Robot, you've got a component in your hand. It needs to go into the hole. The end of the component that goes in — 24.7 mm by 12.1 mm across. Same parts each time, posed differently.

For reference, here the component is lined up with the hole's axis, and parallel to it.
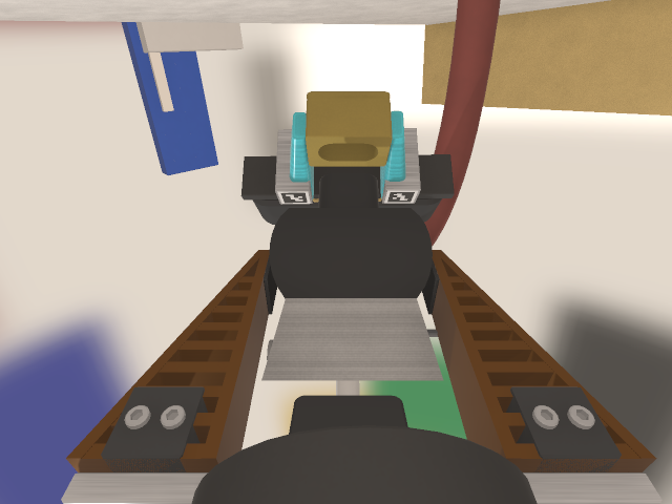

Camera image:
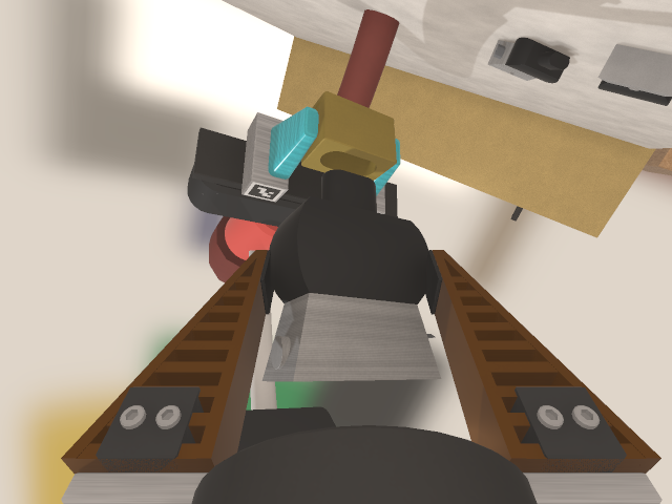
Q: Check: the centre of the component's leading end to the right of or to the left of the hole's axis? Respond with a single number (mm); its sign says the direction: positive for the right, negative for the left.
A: -0.1

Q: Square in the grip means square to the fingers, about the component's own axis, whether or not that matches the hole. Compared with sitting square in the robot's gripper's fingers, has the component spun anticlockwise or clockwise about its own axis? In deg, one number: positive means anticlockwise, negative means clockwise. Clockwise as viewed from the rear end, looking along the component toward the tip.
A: -30

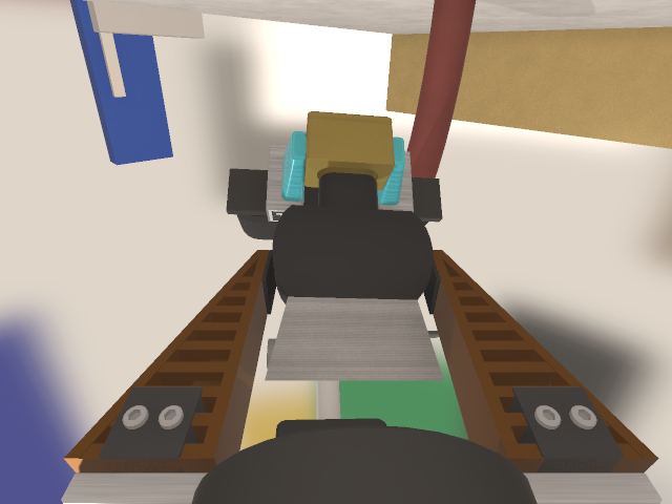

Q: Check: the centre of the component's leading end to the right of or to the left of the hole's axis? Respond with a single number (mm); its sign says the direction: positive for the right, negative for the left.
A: 0.1

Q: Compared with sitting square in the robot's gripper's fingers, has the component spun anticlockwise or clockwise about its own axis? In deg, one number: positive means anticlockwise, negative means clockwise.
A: -7

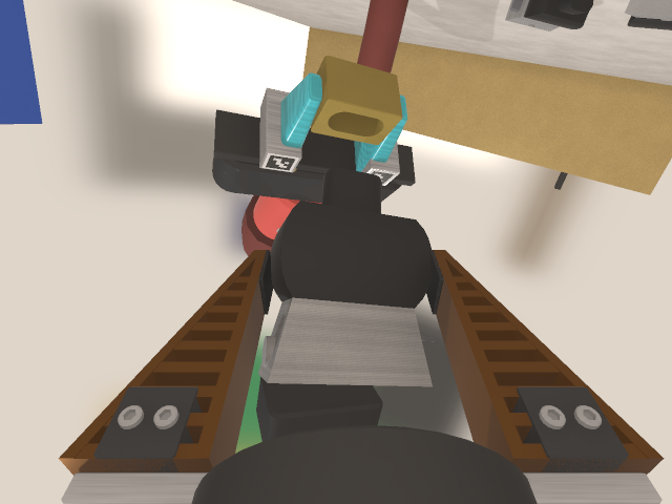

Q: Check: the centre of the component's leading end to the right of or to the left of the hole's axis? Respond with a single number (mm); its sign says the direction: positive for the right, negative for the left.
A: -3.2

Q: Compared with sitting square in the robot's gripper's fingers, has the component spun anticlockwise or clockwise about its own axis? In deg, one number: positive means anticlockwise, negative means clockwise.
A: -18

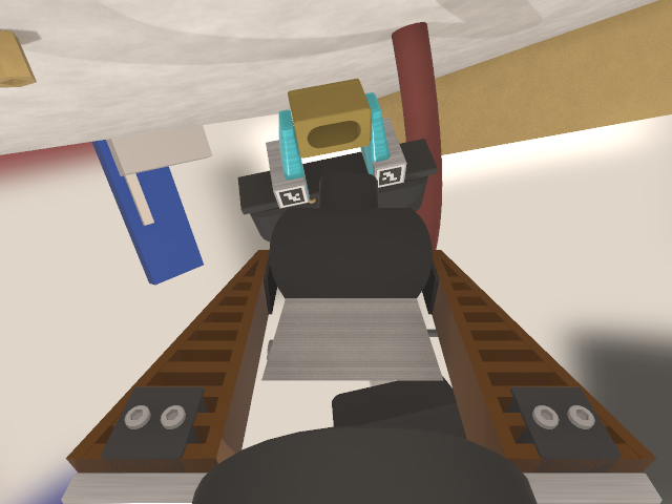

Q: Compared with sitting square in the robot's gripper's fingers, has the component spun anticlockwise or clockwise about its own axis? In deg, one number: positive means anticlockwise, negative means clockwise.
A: 0

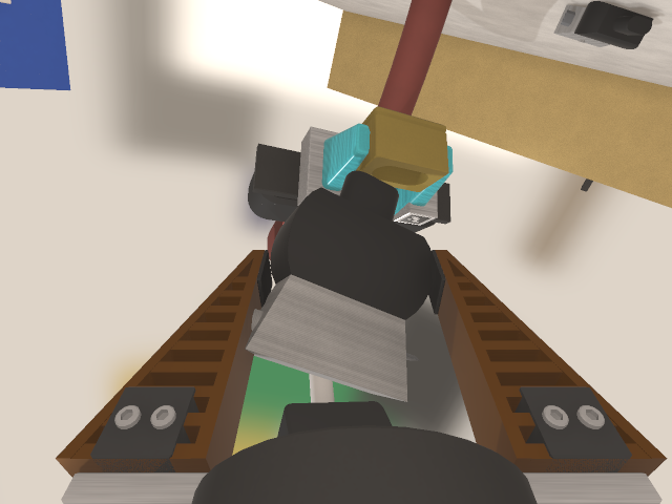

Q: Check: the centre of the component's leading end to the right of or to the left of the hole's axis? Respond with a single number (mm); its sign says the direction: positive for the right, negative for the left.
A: -11.6

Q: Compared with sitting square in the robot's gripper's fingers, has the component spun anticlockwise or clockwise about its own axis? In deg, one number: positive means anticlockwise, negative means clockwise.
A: -24

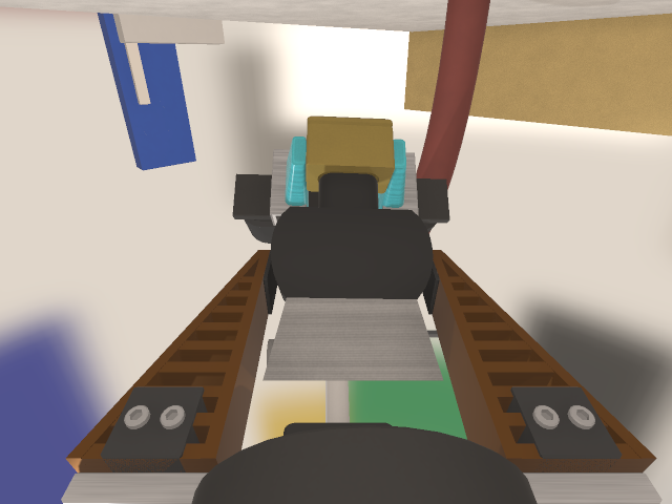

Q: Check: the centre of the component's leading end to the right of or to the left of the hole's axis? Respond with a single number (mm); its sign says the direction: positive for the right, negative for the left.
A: -0.1

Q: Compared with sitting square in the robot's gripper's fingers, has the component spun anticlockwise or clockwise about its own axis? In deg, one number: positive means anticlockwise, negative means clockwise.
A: -4

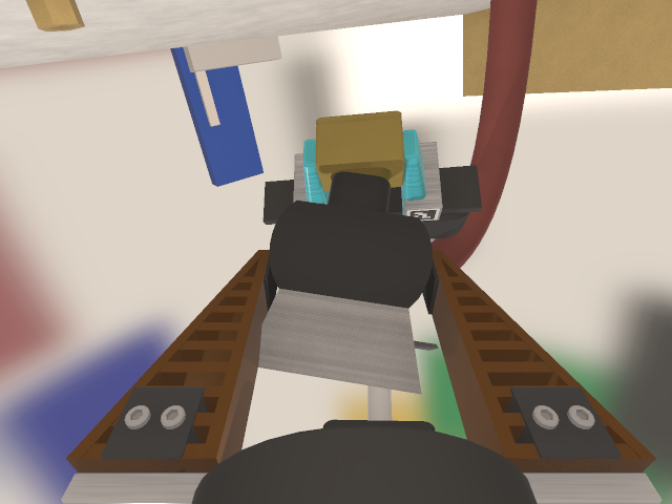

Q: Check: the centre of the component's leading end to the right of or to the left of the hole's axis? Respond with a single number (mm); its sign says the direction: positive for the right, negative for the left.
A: 0.1

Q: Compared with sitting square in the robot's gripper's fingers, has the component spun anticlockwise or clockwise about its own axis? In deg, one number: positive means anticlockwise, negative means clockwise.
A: 0
